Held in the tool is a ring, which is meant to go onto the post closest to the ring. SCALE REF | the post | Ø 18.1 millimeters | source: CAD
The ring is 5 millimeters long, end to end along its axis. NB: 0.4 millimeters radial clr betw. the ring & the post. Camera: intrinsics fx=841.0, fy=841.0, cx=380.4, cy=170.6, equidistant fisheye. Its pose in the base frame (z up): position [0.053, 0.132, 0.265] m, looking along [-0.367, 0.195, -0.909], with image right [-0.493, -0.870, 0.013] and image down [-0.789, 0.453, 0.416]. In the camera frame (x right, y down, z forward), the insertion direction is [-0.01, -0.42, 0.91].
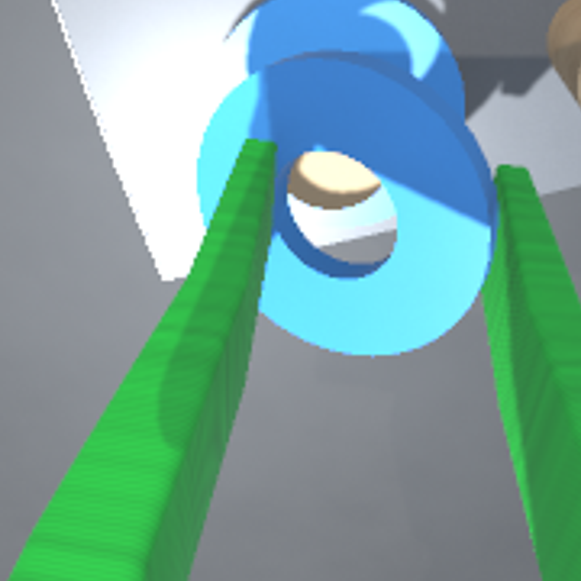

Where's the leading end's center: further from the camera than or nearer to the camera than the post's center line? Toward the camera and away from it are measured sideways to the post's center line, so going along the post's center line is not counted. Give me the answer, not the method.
further
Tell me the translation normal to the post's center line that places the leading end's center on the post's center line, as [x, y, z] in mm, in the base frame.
[3.9, 0.8, 0.0]
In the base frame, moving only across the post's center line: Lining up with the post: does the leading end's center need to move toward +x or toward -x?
+x
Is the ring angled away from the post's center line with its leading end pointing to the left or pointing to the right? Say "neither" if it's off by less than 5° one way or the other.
right
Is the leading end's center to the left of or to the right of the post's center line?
right
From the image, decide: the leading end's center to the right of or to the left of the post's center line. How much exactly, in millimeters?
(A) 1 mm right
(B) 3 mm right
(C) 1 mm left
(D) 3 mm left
B
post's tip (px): (330, 155)
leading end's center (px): (347, 203)
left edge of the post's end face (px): (270, 151)
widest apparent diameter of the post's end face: 122 px
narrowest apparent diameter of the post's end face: 111 px
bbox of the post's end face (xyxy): [270, 98, 391, 209]
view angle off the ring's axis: 35°
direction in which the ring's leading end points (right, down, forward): [0.38, -0.36, 0.85]
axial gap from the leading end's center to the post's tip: 10 mm
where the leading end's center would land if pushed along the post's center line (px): (348, 174)
